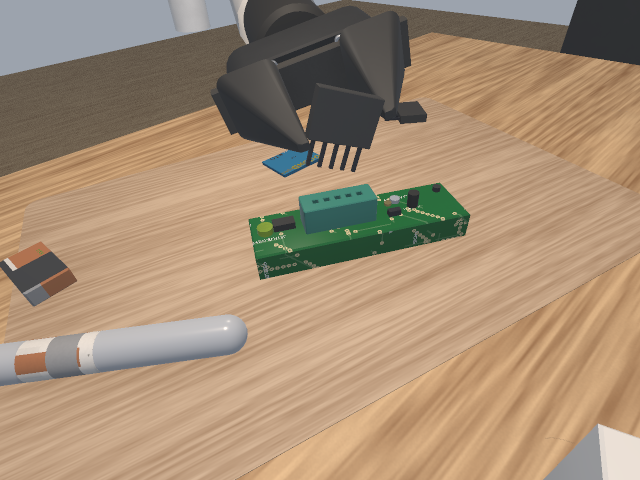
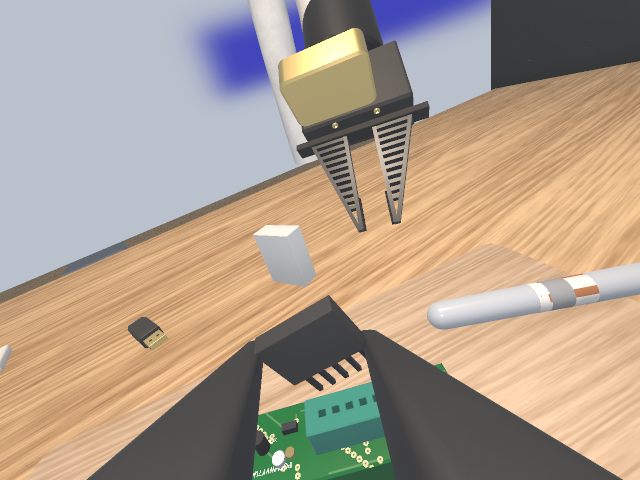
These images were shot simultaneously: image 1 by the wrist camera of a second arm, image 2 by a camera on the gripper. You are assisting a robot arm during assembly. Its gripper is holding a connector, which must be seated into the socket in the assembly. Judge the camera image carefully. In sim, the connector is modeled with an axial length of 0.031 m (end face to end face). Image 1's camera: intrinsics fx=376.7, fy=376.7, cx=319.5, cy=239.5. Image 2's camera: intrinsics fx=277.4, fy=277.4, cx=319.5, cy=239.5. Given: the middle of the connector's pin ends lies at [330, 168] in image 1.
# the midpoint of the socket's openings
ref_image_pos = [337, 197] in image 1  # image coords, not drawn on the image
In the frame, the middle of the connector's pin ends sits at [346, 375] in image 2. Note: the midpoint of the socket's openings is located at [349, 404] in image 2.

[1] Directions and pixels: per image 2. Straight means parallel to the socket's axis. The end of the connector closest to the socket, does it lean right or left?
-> It leans right.

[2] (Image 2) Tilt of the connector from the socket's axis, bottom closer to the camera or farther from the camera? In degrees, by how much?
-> 2° farther
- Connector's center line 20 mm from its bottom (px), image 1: [343, 121]
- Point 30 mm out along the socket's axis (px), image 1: [335, 133]
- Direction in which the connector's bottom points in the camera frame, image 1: [-0.23, 0.83, 0.51]
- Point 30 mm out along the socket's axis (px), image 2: [327, 347]
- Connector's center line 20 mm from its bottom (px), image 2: [313, 345]
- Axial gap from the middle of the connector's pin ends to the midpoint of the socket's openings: 15.1 mm
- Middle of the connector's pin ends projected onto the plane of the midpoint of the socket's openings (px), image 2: [356, 402]
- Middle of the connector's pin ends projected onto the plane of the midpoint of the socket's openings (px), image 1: [331, 198]
